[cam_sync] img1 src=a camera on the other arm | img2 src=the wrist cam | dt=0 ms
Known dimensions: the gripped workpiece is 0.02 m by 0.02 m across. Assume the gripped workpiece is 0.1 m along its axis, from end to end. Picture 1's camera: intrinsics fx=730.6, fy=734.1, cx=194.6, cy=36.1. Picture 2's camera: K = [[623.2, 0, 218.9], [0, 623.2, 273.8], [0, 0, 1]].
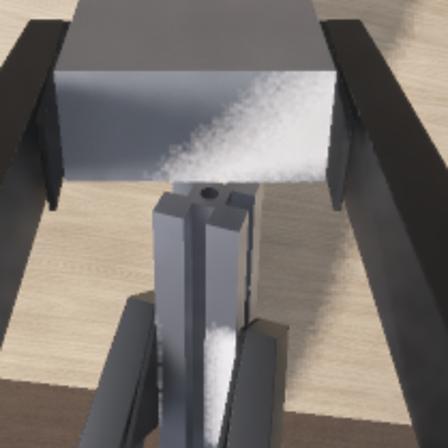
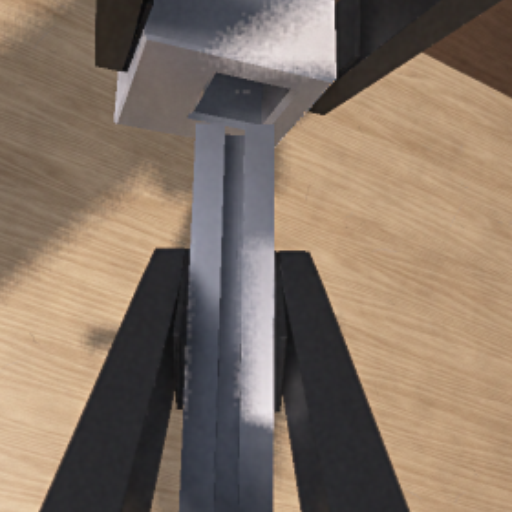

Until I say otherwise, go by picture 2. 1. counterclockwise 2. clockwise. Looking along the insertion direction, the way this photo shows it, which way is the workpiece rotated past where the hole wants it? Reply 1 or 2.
1
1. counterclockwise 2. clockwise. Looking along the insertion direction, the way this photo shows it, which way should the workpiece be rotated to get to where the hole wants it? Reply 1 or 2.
2
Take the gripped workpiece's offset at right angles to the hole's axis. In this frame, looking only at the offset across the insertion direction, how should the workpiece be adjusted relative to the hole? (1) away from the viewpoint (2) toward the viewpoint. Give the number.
1
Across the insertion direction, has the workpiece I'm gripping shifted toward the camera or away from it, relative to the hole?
It has shifted toward the camera.
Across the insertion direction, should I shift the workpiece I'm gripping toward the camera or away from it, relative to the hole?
I should shift it away from the camera.
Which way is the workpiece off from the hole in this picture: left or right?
left
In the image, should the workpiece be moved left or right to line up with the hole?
Right
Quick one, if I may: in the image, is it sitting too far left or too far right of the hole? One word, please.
left
